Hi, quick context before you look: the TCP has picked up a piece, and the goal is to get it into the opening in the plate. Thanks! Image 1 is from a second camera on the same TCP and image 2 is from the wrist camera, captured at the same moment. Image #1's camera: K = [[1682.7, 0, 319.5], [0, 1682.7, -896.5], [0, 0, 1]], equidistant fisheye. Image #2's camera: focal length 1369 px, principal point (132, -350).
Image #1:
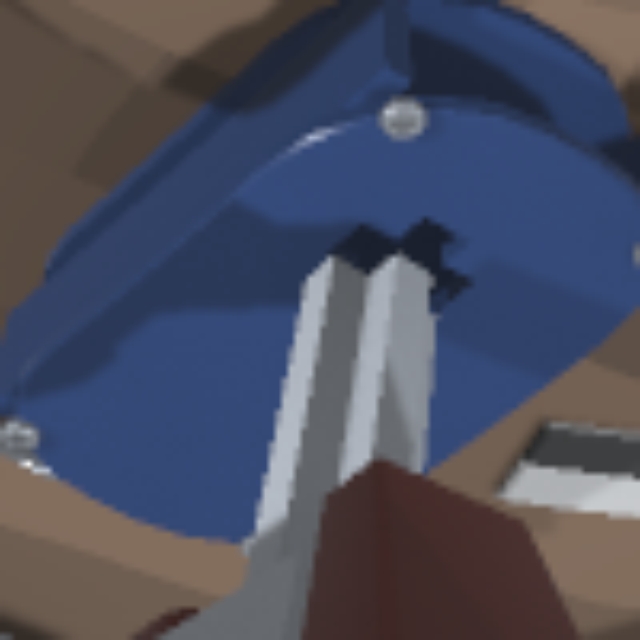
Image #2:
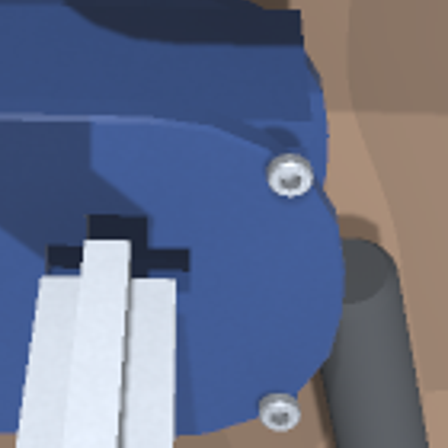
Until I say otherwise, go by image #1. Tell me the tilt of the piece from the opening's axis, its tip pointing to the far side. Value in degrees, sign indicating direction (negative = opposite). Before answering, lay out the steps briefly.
If it were straight, the piece would be seen about 46° from end-on
It's seen about 41° from end-on
Its rear end leans 46 - 41 = 5° to the near side, so its tip points to the far side
Answer: 5

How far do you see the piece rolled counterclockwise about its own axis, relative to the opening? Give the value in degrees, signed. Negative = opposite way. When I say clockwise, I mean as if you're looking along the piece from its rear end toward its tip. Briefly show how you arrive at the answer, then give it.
Across its tip, its midline runs from (320, 266) to (422, 329)
Matched to the opening, that would run from (320, 266) to (422, 329)
So it's rolled about 0°
Answer: 0

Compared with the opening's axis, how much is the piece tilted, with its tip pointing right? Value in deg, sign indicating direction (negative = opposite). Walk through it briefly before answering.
Tip at (372, 298)
20 mm back along its center line: (350, 446)
If it were straight, that would be at (375, 460)
The difference has a component of 24.6 px left
At about 12.62 px/mm, that's 24.6 / 12.62 = 1.9 mm
Its rear end leans asin(1.9 / 20) = 5° that way, so its tip points right
Answer: 5

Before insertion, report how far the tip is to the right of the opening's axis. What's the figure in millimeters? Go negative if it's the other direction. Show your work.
Tip at (372, 298), opening at (400, 268)
Gap along the axis ≈ 5.7 mm
Pushed straight in, it lands at (371, 257)
Its miss has a component of 29.2 px left
Scale that way ≈ 10.9 px/mm
Offset = 29.2 / 10.9 = 2.7 mm
Answer: -2.7

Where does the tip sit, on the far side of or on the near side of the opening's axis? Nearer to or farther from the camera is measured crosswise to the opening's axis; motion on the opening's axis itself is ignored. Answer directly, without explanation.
near side

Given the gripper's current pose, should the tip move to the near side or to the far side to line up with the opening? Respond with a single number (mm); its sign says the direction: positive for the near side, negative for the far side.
-1.8

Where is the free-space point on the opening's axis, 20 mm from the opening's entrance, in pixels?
(407, 422)

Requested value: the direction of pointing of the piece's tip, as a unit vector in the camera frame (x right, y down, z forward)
[0.11, 0.00, 0.99]

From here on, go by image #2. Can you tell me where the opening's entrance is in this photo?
(117, 268)

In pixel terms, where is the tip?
(108, 296)

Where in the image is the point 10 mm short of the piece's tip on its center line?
(101, 387)

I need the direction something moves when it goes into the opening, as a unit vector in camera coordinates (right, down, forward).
[0.04, -0.41, 0.91]

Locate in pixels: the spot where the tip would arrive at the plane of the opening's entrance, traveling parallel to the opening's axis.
(112, 243)
